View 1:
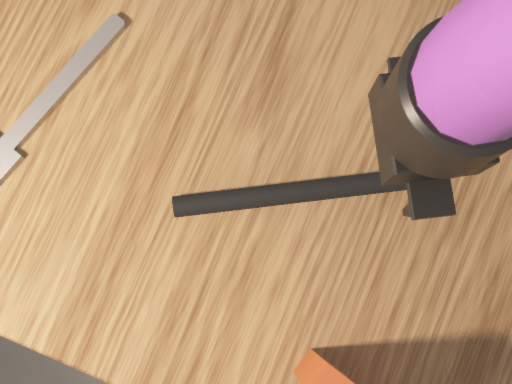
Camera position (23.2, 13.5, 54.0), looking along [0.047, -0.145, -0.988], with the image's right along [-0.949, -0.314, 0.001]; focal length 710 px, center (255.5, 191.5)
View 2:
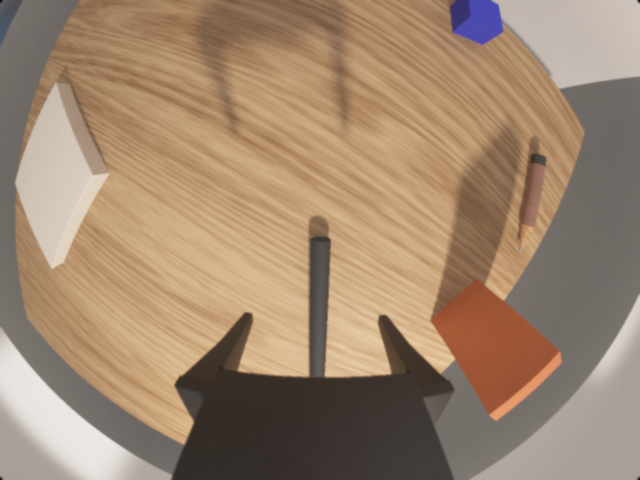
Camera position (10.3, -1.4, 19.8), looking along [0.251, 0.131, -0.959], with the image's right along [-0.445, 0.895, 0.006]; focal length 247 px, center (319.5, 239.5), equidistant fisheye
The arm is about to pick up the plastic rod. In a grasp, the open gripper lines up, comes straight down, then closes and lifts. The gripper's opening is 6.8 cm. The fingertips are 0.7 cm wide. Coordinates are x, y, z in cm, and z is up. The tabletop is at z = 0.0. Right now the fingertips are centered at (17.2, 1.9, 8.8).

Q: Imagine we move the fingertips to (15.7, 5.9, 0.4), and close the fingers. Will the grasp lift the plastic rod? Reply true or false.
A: false
